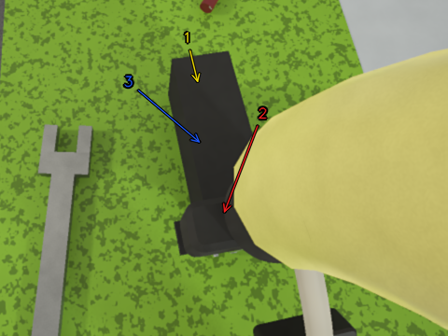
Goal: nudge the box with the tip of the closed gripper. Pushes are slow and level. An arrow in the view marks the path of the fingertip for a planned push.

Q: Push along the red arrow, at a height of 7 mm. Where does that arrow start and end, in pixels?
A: From (257, 125) to (224, 211)

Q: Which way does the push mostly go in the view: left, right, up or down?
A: down

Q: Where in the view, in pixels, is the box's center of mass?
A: (211, 138)

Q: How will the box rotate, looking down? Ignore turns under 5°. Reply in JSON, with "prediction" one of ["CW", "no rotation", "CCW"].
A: {"prediction": "CW"}
